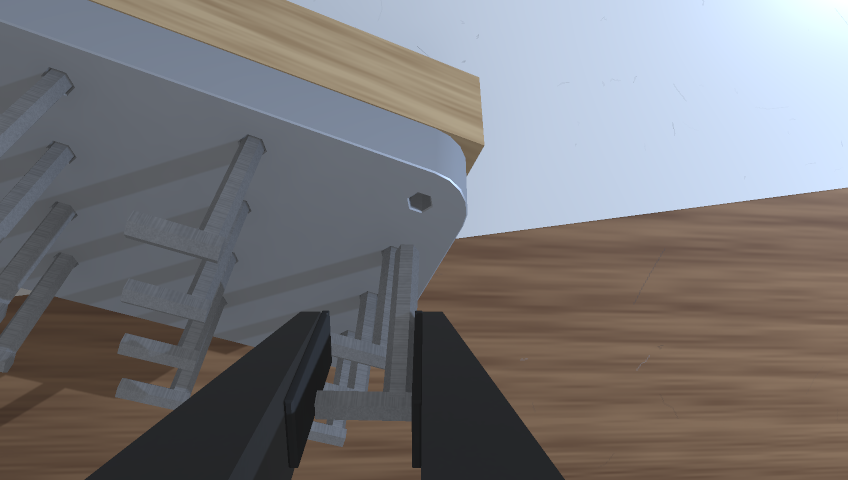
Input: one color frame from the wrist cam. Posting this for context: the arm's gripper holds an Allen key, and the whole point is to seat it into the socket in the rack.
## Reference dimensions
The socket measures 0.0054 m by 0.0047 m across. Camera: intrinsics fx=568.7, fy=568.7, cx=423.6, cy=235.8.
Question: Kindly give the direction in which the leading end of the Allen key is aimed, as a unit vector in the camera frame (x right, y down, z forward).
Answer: [0.02, -0.66, 0.75]

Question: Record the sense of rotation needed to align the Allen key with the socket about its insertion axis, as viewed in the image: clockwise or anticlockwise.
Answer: clockwise

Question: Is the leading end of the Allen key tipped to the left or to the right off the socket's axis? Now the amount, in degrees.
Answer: left, 1°

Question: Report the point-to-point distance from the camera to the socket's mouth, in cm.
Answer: 12.6 cm

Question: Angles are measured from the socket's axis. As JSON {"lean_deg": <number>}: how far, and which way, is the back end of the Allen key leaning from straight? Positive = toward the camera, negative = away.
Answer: {"lean_deg": 2}

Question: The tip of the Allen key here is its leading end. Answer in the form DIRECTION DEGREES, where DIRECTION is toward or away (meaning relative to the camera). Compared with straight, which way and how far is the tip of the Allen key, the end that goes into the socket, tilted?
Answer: away 2

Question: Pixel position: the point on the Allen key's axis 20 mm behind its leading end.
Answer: [402, 328]

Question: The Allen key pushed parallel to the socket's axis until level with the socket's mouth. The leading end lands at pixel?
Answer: [411, 202]

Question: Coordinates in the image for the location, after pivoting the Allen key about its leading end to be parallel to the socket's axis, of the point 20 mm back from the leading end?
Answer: [401, 330]

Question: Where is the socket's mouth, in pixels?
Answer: [420, 202]

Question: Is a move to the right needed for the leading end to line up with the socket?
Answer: yes

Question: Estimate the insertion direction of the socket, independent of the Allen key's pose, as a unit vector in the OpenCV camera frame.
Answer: [0.04, -0.68, 0.73]

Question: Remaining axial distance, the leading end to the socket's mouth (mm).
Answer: 15.4 mm
